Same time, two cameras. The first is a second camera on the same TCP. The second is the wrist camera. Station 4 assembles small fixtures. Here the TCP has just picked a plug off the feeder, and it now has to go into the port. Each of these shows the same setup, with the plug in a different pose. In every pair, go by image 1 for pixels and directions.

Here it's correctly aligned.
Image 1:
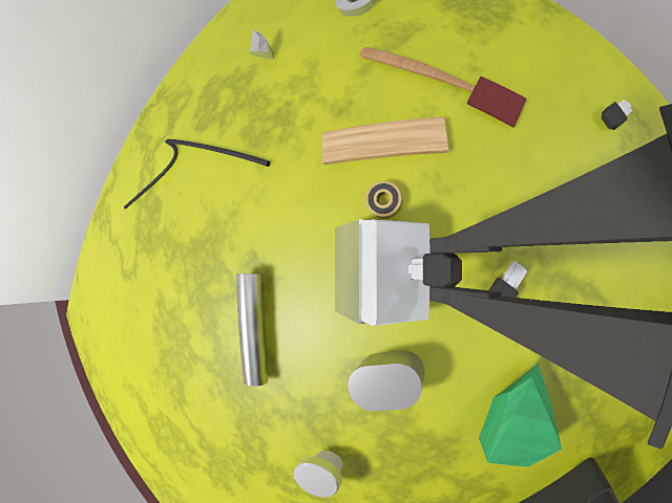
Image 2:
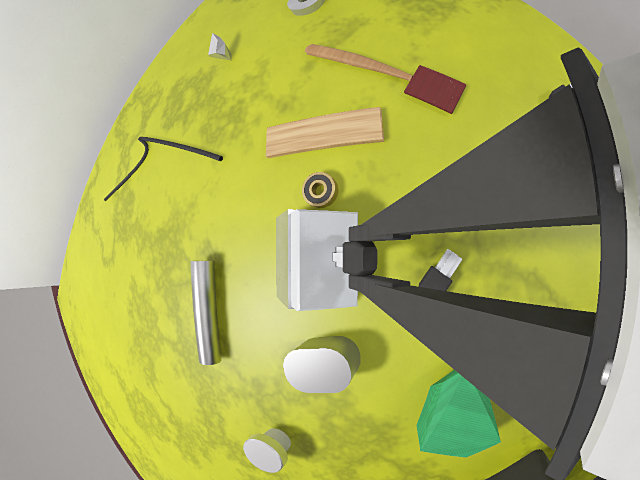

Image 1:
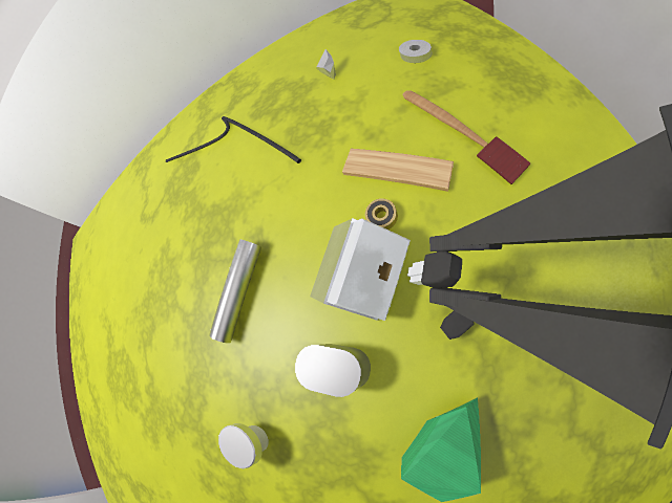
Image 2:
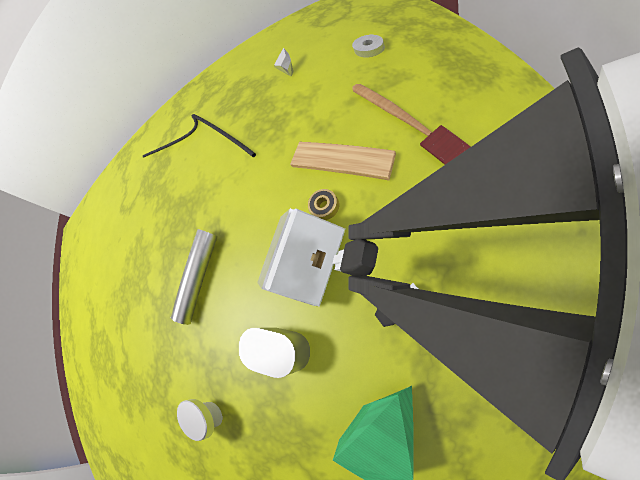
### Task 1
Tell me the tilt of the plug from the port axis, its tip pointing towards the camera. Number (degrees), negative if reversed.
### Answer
1
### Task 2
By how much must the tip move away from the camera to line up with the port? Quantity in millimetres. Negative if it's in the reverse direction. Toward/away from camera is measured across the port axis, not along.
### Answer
-5
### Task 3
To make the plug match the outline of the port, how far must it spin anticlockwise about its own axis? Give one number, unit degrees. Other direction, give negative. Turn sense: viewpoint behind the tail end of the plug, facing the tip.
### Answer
-4
